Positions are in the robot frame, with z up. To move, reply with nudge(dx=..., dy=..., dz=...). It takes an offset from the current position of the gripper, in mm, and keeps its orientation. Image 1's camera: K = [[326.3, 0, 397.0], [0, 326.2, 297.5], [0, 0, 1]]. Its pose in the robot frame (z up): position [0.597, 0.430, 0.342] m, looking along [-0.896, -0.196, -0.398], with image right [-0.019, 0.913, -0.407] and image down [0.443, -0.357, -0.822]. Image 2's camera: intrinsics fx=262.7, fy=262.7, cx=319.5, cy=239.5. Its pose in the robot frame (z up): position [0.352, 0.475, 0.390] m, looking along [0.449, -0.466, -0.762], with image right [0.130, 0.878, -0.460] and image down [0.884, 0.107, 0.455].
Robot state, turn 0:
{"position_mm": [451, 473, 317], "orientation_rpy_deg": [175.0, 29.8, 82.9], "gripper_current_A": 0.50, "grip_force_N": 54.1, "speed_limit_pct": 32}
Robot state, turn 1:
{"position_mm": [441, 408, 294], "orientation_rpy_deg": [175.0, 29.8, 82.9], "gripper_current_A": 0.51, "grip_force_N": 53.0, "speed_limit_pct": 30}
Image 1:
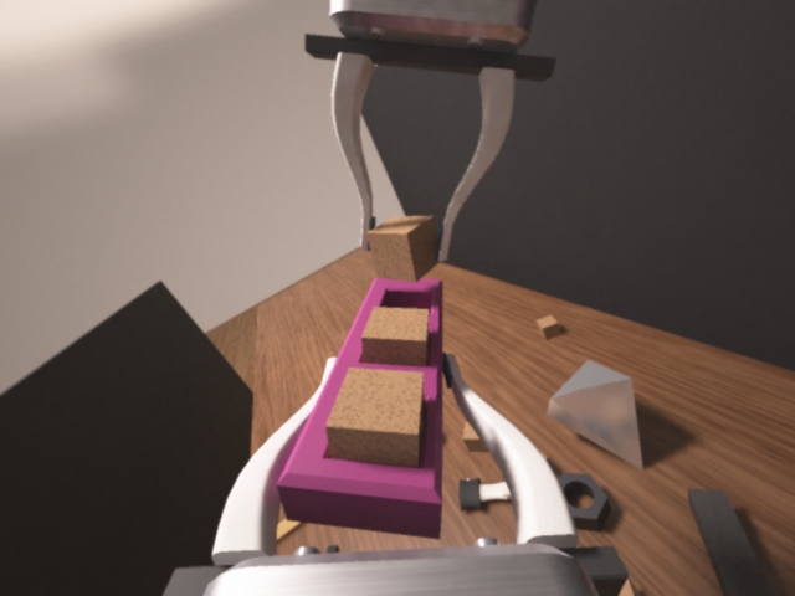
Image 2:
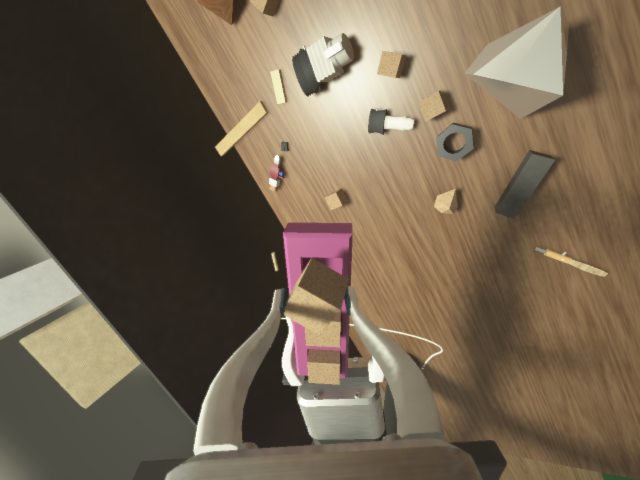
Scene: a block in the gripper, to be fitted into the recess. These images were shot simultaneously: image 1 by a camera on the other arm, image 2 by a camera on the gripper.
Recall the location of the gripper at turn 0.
[451, 473, 317]
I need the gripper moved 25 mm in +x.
nudge(dx=25, dy=0, dz=0)
